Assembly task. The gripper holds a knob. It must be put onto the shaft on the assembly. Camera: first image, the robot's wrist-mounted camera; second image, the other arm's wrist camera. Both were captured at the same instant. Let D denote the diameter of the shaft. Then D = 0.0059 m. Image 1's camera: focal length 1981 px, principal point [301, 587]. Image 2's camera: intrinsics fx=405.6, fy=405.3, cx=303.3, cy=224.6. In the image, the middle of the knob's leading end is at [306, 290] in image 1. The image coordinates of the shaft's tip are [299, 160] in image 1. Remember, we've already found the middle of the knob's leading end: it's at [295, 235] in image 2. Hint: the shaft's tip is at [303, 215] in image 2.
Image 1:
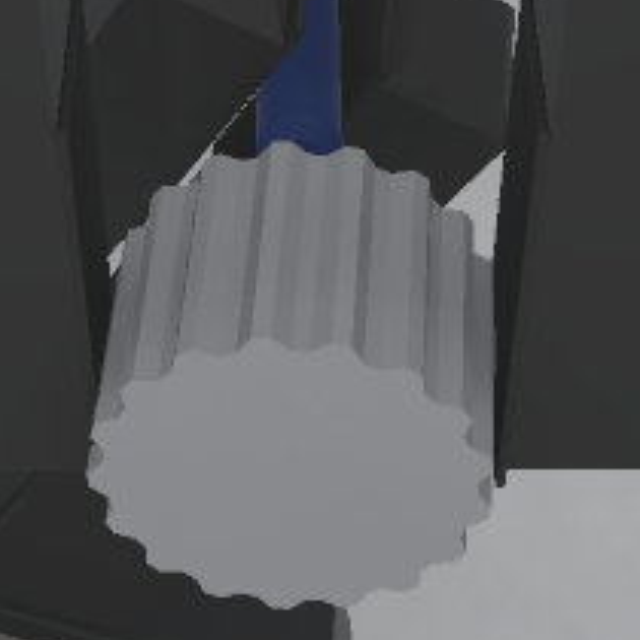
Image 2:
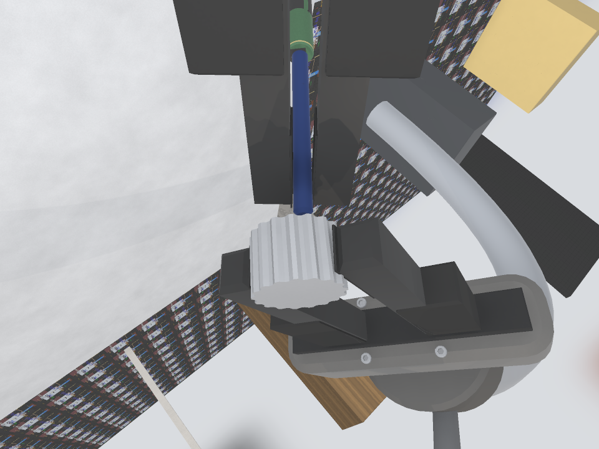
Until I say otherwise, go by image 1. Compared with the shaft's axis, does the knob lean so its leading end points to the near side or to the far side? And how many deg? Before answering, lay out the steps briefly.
Leading end at [306, 290]
10 mm back along its center line: [297, 398]
If it were straight, that would be at [307, 399]
The difference has a component of 0.8 px to the near side
At about 10.76 px/mm, that's 0.8 / 10.76 = 0.1 mm
Its rear end leans asin(0.1 / 10) = 1° that way, so its leading end points to the far side
=> Far side, 1°
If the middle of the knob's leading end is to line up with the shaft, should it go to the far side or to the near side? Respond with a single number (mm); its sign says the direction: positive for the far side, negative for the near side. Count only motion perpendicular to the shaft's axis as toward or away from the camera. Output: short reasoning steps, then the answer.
Image 1: leading end at [306, 290], shaft at [299, 160]
Image 2: leading end at [295, 235], shaft at [303, 215]
Let g be the gap along the axis, d the offset away from image 1's camera, and s the offset to the right in image 1
s ≈ 0.4 mm
In image 1 it looks 8.6 mm out along the axis: 0.64 g + 0.77 d = 8.6
In image 2 it looks 5.6 mm out along the axis: 0.89 g - 0.4 d + 0.22 s = 5.6
Solving: g = 8.2 mm, d = 4.4 mm
=> -4.4
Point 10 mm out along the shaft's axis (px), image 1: [299, 261]
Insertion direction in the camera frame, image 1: [0.00, -0.79, 0.61]
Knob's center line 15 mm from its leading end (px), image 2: [299, 286]
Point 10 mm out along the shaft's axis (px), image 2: [304, 246]
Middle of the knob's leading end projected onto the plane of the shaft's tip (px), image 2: [294, 209]
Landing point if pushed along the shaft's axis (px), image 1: [306, 208]
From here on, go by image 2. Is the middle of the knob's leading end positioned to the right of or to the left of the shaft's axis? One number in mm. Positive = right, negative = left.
-2.5
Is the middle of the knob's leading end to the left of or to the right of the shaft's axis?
Left
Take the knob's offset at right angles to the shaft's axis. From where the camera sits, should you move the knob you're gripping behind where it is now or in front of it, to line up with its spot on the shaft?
Behind
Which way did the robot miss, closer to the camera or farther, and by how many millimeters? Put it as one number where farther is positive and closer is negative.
-3.6 mm
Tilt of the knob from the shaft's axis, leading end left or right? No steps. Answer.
Left
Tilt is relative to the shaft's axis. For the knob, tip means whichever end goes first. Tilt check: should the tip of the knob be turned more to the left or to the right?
right
